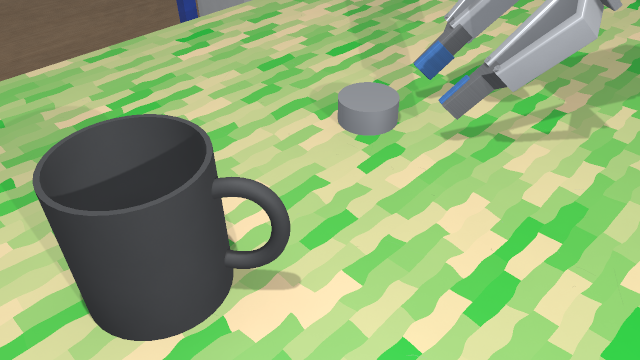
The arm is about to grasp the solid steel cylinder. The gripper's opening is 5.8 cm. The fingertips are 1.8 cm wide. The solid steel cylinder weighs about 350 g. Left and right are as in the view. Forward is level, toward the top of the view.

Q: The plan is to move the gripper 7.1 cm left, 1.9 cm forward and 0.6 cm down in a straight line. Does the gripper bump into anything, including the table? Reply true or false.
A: true
